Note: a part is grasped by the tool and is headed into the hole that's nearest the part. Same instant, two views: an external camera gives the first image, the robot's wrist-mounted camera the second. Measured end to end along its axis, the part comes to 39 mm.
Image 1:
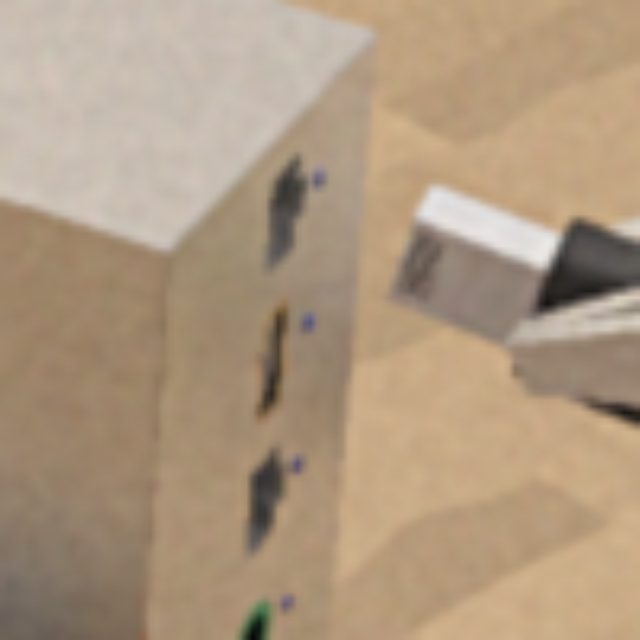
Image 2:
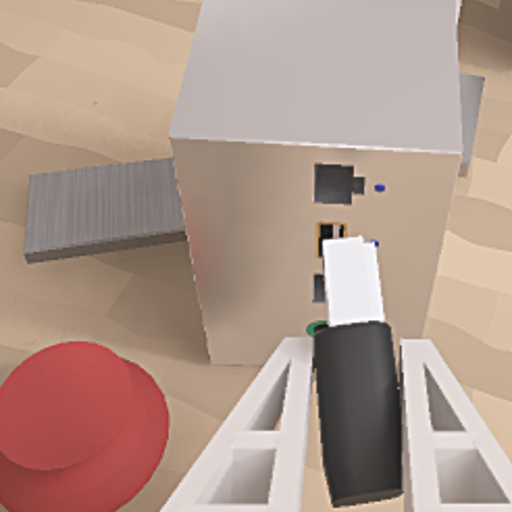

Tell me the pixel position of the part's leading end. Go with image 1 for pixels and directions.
[409, 242]
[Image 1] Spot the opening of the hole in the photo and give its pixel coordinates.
[282, 215]
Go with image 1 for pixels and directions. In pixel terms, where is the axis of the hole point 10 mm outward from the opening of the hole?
[367, 242]
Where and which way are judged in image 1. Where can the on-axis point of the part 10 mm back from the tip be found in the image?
[497, 277]
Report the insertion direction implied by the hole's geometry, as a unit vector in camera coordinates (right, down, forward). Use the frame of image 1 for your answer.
[-0.87, -0.26, 0.42]
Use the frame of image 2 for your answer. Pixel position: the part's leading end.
[341, 250]
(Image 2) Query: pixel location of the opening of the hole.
[333, 184]
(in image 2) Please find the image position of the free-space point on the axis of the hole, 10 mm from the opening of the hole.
[329, 230]
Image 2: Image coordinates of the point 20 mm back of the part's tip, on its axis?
[354, 368]
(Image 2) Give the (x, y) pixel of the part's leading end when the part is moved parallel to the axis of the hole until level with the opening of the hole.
[346, 185]
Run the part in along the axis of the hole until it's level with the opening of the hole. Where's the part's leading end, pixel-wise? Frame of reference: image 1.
[292, 204]
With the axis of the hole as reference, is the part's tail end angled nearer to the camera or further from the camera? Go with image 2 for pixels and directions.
Further
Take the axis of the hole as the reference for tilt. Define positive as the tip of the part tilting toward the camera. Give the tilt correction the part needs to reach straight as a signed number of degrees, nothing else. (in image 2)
-12
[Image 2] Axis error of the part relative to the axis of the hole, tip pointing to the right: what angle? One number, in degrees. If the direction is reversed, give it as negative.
-9
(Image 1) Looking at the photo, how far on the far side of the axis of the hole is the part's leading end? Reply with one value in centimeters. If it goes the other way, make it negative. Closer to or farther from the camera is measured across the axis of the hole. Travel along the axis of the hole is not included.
0.2
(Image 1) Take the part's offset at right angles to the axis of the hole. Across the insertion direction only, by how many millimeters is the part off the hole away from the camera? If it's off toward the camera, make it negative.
+2 mm
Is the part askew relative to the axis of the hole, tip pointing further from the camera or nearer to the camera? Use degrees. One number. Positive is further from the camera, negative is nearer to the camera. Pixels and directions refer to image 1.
-14
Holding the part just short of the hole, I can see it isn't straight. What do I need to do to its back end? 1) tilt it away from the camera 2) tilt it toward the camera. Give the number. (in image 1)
2
